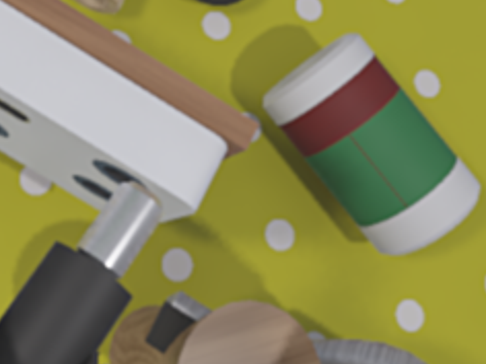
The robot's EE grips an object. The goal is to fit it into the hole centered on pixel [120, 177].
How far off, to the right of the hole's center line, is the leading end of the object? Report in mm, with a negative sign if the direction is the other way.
5.3
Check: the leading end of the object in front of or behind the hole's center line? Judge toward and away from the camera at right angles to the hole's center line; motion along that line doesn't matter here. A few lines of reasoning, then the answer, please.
Tip at (146, 193), hole at (120, 177)
Gap along the axis ≈ 10.4 mm
Pushed straight in, it lands at (176, 136)
Its miss has a component of 61.6 px toward the viewer
Scale that way ≈ 1.46 px/mm
Offset = 61.6 / 1.46 = 42.2 mm
So: in front
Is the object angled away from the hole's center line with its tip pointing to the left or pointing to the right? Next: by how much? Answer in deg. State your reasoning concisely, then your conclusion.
Tip at (146, 193)
20 mm back along its center line: (69, 304)
If it were straight, that would be at (82, 312)
The difference has a component of 14.9 px to the left
At about 6.93 px/mm, that's 14.9 / 6.93 = 2.2 mm
Its back end leans asin(2.2 / 20) = 6° that way, so its tip points to the right
So: right, 6°
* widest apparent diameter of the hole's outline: 41 px
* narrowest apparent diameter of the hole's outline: 10 px
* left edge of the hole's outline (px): (102, 167)
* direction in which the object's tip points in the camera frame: [0.57, -0.76, 0.32]
